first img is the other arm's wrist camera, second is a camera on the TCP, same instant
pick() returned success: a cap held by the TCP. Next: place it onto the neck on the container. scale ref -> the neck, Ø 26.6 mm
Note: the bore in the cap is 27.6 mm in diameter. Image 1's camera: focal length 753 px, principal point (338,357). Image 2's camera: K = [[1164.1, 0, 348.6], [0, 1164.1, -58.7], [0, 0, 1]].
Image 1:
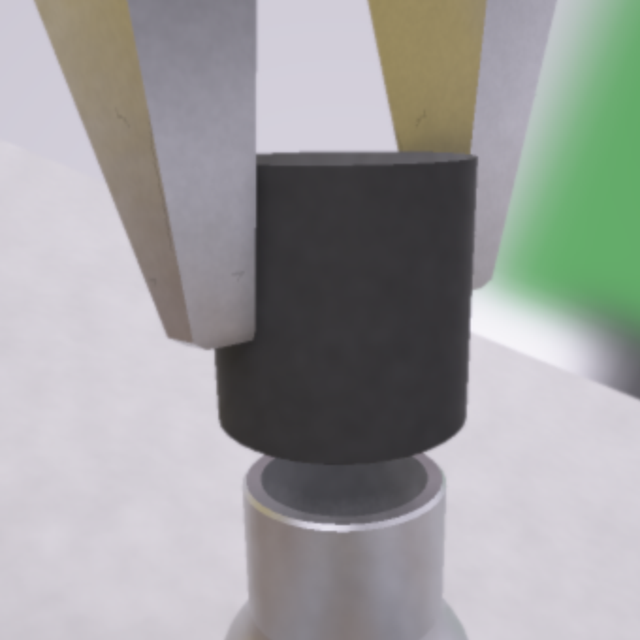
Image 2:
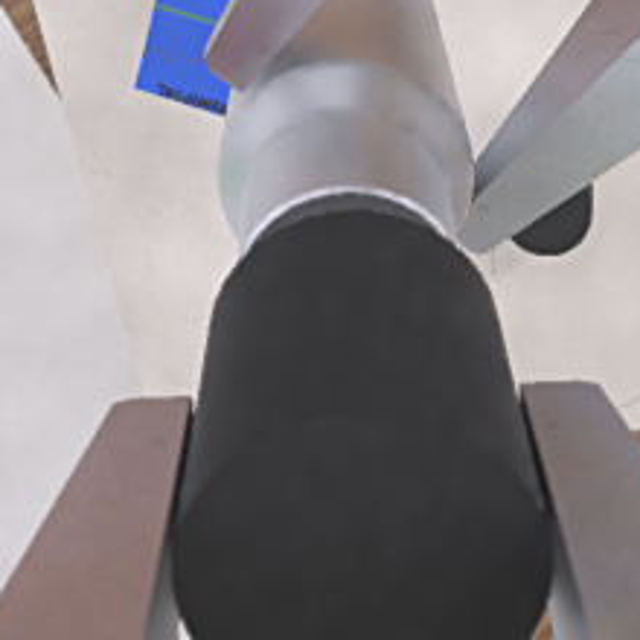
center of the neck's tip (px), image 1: (344,474)
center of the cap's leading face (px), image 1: (342,412)
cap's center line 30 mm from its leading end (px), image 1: (339,168)
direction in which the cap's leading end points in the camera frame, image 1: [0.01, 0.95, 0.30]
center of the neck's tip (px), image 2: (349,292)
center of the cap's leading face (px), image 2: (354,338)
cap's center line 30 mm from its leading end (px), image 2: (362,563)
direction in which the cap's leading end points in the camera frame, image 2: [-0.02, -0.29, 0.96]
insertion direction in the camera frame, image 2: [-0.02, -0.29, 0.96]
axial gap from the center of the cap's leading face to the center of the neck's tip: 8.9 mm
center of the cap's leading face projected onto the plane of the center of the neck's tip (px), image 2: (352,290)
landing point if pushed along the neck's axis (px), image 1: (343,476)
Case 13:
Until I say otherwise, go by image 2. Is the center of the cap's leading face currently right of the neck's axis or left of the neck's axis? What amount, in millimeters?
right, 0.4 mm
